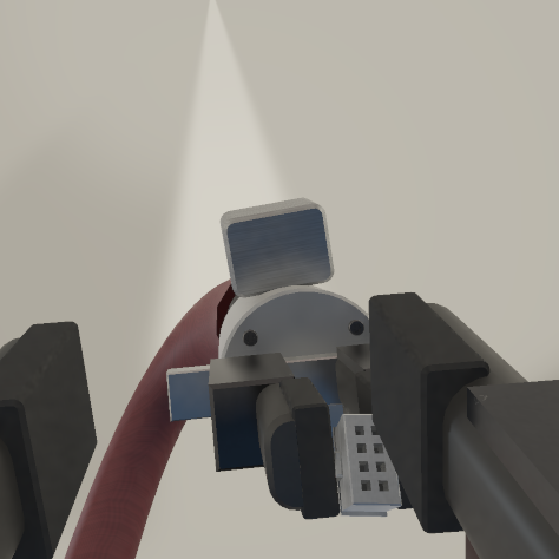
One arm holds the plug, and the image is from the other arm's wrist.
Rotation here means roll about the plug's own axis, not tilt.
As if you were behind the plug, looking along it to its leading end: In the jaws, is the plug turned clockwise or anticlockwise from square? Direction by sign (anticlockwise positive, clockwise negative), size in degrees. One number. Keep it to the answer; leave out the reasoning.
6
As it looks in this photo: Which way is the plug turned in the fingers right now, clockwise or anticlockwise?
clockwise
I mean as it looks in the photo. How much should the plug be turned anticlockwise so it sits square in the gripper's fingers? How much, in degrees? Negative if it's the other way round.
6
